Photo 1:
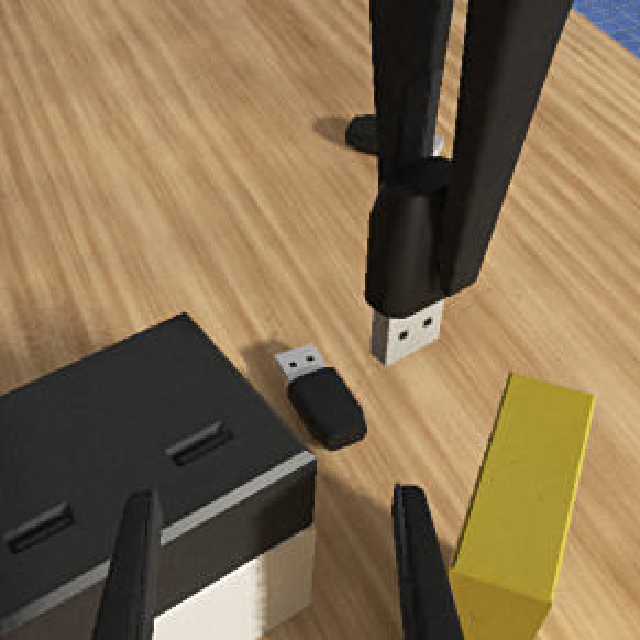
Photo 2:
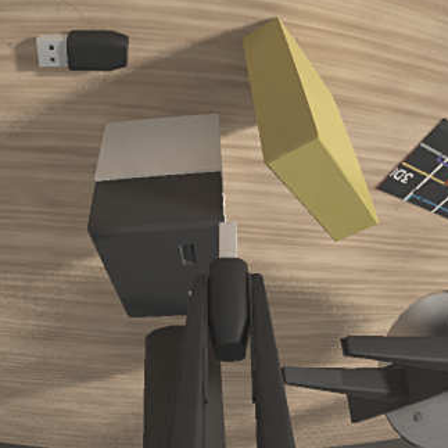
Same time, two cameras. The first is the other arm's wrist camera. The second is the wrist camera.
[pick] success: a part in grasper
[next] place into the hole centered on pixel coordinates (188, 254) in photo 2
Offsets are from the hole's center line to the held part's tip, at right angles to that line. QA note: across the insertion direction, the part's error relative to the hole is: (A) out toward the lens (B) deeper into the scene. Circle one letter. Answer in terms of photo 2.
A
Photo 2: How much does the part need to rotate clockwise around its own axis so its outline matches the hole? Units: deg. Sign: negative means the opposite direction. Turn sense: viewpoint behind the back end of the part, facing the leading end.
0.2
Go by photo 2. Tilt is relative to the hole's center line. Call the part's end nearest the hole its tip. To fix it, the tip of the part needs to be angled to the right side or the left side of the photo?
It needs to be angled to the left side.
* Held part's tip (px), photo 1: (404, 346)
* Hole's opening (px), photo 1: (200, 443)
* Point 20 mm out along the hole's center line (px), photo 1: (193, 370)
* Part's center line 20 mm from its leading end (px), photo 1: (414, 252)
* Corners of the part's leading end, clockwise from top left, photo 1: (369, 353), (421, 325), (438, 339), (385, 367)
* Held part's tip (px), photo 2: (228, 235)
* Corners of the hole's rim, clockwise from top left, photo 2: (179, 245), (193, 244), (196, 263), (183, 264)
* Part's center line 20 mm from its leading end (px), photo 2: (229, 300)
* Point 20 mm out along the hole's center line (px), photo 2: (188, 304)
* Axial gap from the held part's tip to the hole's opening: 18.2 mm
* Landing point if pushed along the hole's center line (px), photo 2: (224, 186)
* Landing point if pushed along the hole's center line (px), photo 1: (392, 413)
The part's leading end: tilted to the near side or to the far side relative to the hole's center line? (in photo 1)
Near side
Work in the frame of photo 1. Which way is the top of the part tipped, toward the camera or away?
away
